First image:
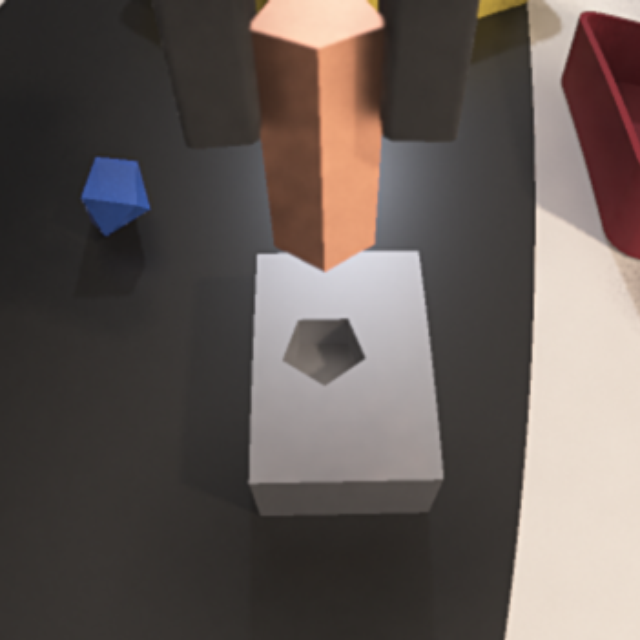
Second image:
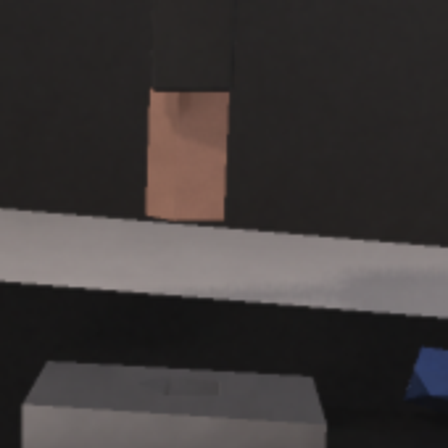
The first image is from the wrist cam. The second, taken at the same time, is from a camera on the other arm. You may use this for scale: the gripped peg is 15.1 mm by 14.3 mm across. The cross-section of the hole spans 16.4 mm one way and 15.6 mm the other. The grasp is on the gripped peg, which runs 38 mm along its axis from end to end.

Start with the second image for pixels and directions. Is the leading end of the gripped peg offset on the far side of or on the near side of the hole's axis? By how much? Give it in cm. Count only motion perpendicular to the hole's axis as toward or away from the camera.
0.0 cm

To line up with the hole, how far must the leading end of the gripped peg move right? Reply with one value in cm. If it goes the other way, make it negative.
0.0
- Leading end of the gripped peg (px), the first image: (323, 233)
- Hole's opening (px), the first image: (323, 347)
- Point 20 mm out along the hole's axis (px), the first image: (322, 285)
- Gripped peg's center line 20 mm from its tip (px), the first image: (320, 132)
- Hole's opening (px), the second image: (182, 385)
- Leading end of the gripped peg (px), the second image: (188, 216)
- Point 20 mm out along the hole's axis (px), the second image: (186, 284)
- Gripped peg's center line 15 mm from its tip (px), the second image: (191, 137)
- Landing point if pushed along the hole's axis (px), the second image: (182, 386)
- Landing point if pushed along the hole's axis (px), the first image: (326, 347)

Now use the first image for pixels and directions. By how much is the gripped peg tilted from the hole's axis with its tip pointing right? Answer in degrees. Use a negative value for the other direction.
0

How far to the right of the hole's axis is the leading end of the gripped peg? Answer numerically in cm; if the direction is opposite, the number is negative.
0.0

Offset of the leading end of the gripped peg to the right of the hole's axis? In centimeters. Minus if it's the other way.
0.0
